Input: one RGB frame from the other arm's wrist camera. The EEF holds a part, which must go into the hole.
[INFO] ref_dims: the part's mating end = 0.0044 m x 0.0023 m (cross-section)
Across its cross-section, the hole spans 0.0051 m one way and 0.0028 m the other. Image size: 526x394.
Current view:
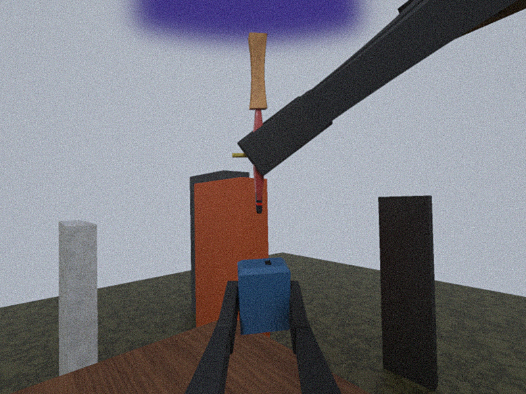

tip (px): (258, 212)
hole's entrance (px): (267, 262)
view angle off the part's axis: 74°
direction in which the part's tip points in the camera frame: [0.00, 0.98, 0.22]
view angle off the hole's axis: 63°
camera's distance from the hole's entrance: 12.5 cm
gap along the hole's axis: 26.4 mm
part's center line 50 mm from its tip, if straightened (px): (257, 81)
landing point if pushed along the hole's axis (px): (259, 271)

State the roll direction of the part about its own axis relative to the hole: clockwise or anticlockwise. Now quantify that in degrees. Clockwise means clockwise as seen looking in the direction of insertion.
Can't tell exactly from this view: somewhere between 12° clockwise and 31° anticlockwise. A closer look or another angle would help.

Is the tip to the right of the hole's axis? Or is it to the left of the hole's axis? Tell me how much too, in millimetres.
left, 3.8 mm

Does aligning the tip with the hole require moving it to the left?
no

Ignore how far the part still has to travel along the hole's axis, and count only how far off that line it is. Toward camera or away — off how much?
8.6 mm toward the camera.

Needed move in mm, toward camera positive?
-8.6 mm
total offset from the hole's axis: 9.4 mm
